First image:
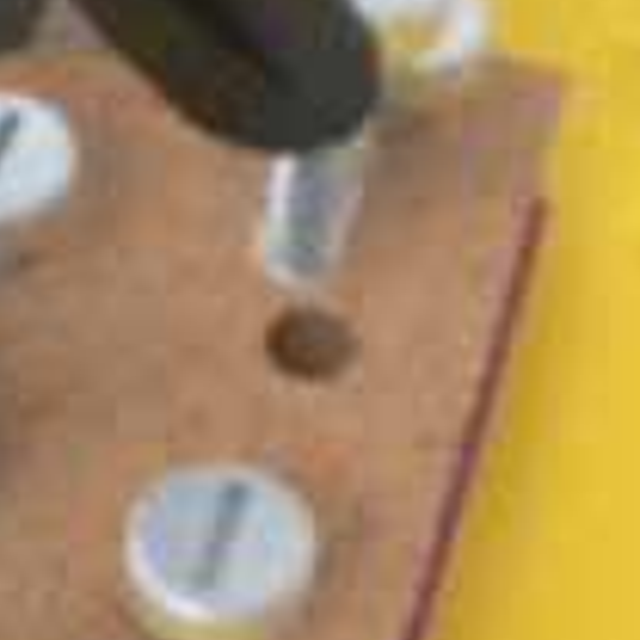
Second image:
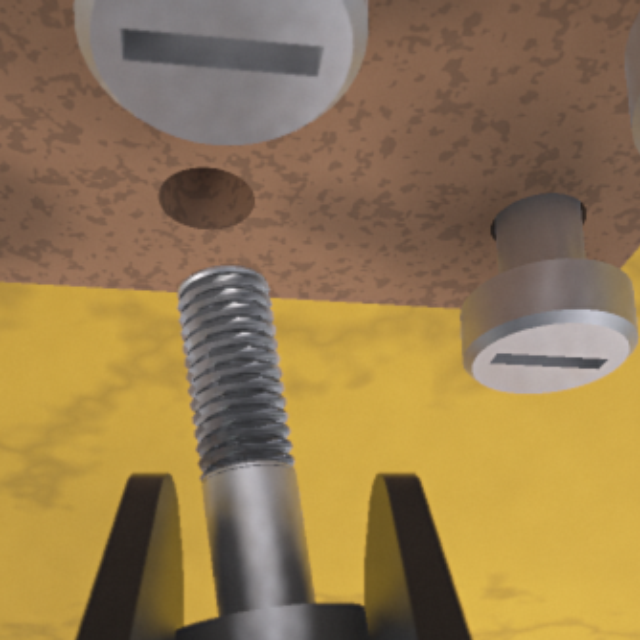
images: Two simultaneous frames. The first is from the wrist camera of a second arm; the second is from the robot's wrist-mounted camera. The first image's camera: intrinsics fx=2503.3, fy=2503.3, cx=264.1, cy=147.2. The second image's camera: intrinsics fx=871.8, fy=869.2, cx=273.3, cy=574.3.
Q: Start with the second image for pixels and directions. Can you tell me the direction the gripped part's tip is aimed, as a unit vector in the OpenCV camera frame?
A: [-0.14, -0.97, 0.18]

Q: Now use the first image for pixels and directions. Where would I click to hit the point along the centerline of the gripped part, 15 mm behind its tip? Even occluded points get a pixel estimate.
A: (319,156)

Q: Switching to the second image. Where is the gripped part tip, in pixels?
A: (222,287)

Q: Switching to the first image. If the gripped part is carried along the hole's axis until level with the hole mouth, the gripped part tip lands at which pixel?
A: (283,323)

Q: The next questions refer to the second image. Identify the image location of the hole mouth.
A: (206,200)

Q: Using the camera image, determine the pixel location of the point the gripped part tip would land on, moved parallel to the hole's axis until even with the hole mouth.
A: (223,179)

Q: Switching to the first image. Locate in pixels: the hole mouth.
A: (309,344)

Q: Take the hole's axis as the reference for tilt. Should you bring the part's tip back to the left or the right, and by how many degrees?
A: The right, 3°

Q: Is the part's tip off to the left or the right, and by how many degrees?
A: The left, 3°

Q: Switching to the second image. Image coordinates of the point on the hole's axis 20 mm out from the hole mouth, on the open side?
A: (203,361)

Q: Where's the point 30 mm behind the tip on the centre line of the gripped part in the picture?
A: (260,562)

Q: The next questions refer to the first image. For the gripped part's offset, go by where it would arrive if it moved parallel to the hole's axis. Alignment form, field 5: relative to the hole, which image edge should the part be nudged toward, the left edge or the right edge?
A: Right edge

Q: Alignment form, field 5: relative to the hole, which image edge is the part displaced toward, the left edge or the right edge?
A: Left edge

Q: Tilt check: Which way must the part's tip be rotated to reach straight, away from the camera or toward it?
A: The tip must be rotated 8° away from the camera.

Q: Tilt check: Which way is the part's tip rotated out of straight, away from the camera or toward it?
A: The tip is rotated 8° toward the camera.

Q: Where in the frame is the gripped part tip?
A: (295,253)

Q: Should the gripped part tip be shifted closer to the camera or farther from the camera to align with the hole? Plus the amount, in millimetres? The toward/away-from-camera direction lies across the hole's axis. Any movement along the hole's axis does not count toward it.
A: Closer, 2.2 mm

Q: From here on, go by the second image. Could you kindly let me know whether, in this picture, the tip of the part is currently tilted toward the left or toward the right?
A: The tip is tilted toward the left.

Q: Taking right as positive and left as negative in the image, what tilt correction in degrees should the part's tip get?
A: 8°
